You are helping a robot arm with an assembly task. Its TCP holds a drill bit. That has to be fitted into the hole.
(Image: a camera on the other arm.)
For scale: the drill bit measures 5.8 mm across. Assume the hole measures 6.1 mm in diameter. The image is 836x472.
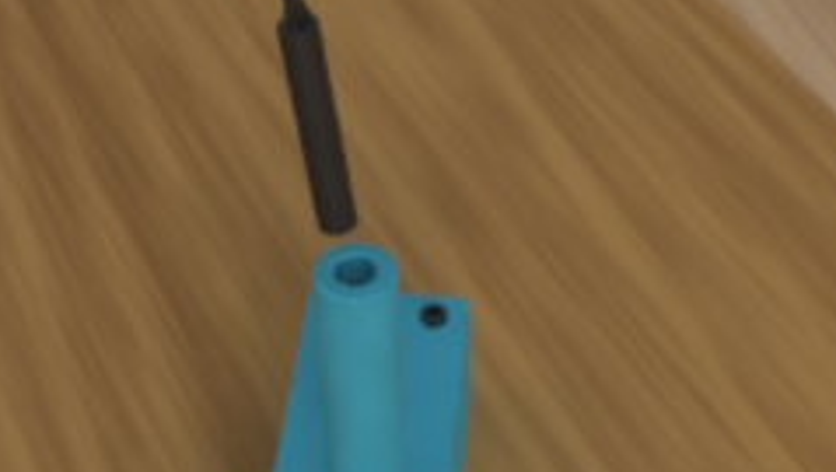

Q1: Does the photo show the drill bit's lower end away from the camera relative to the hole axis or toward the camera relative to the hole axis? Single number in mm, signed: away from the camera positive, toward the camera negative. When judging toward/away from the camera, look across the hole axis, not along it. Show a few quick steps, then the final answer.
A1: Lower end at (338, 226), hole at (354, 269)
Gap along the axis ≈ 2.6 mm
Pushed straight in, it lands at (339, 239)
Its miss has a component of 30.8 px away from the camera
Scale that way ≈ 4.85 px/mm
Offset = 30.8 / 4.85 = 6.4 mm
Answer: +6.4
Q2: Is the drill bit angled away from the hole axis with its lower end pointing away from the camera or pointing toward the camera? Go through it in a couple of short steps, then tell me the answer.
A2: If it were straight, the drill bit would be seen about 48° from end-on
It's seen about 54° from end-on
Its rear end leans 54 - 48 = 6° away from the camera, so its lower end points toward the camera
Answer: toward
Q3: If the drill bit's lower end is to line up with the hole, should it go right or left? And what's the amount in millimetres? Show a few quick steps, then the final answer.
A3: Lower end at (338, 226), hole at (354, 269)
Gap along the axis ≈ 2.6 mm
Pushed straight in, it lands at (339, 239)
Its miss has a component of 13.5 px left
Scale that way ≈ 7.11 px/mm
Offset = 13.5 / 7.11 = 1.9 mm
Answer: right, 1.9 mm
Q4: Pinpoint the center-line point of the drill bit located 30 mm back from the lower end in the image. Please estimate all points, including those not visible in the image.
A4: (302, 48)
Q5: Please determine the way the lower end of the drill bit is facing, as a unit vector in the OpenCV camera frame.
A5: [0.15, 0.83, 0.53]
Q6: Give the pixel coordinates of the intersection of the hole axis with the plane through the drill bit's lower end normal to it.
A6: (354, 255)
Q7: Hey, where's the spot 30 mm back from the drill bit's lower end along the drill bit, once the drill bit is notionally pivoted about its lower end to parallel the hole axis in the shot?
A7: (327, 57)
